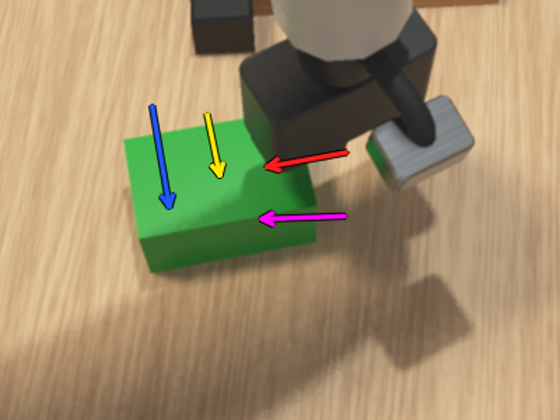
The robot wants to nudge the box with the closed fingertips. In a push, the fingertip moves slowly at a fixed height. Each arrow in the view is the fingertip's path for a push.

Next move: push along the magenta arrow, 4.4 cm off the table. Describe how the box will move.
It slides, and turns clockwise by about 10° (seen from above).

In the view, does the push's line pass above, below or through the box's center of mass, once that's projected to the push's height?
Below it

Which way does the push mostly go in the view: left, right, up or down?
left

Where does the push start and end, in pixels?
From [344, 216] to [261, 219]
